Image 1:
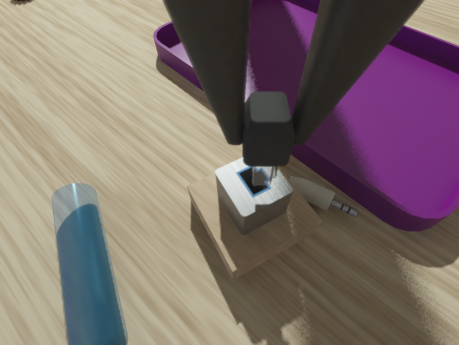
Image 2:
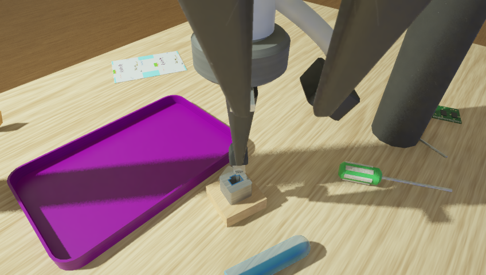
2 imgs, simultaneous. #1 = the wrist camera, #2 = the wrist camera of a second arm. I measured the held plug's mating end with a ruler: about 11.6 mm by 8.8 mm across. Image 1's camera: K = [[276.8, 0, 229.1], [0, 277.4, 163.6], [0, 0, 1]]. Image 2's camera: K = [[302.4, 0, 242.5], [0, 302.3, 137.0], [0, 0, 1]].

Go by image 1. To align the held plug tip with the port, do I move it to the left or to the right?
Left
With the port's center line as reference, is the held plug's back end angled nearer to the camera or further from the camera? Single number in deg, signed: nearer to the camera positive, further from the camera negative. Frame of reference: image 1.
-3
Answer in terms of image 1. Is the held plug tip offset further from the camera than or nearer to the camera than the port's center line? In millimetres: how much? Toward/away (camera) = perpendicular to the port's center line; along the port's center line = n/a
Nearer, 4 mm
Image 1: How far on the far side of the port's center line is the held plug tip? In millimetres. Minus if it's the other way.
-4
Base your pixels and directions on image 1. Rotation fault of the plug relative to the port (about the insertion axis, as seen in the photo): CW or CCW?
CW
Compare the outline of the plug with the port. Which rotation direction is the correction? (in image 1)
Counterclockwise
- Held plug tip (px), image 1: (260, 173)
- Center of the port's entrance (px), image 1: (253, 180)
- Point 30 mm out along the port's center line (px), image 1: (257, 132)
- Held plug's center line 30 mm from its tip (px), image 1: (268, 113)
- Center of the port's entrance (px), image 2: (235, 180)
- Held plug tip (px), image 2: (239, 170)
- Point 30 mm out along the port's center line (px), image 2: (235, 159)
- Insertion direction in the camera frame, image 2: [-0.01, 0.75, 0.67]
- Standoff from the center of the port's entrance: 11 mm
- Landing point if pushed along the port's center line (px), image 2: (239, 178)
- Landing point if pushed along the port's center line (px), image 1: (258, 188)
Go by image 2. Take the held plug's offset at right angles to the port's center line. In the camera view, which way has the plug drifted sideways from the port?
To the right
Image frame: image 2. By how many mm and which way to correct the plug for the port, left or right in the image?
4 mm left
